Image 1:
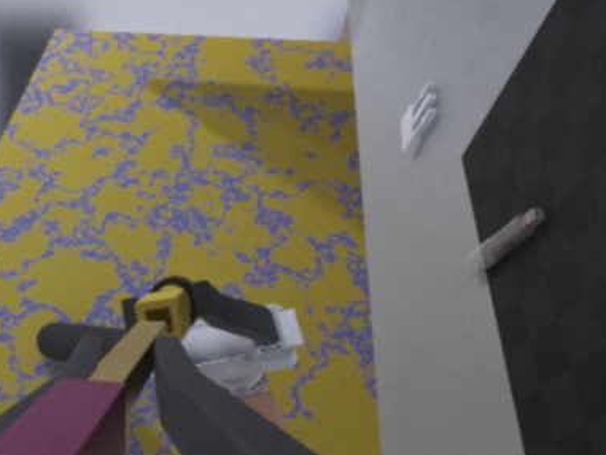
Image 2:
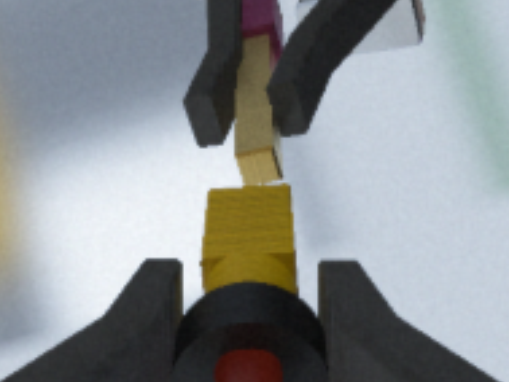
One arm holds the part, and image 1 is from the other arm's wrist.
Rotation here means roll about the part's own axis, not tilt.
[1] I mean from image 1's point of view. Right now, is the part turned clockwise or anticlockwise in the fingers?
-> clockwise
